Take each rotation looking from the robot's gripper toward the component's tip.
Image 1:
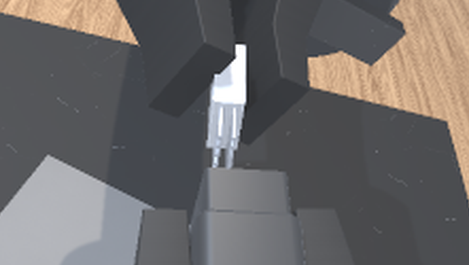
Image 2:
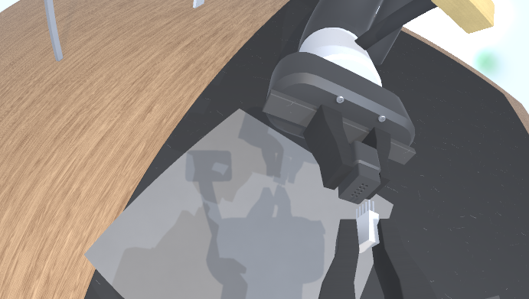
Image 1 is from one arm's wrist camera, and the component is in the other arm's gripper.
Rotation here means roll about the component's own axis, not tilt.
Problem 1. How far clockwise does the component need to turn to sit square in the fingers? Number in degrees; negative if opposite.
-29
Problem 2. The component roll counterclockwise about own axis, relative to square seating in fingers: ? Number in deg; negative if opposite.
-29
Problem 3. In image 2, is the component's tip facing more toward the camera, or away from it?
Away
